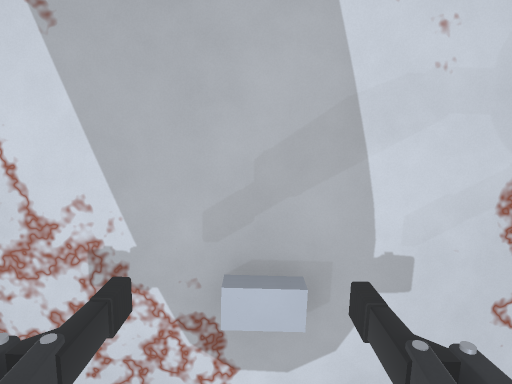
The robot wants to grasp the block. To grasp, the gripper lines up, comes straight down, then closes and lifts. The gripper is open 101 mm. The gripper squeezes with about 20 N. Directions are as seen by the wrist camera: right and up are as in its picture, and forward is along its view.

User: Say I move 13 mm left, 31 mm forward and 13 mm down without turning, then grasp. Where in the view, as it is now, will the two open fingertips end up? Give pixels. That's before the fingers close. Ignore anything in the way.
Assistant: (130, 299) and (309, 303)

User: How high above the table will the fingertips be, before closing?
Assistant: 9 mm

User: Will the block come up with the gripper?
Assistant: Yes.

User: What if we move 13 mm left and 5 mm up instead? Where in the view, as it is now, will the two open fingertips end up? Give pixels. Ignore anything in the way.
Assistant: (104, 284) and (322, 288)

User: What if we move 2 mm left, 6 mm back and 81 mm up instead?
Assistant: (121, 116) and (348, 122)

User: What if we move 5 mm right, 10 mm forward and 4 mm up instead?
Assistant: (149, 280) and (352, 284)
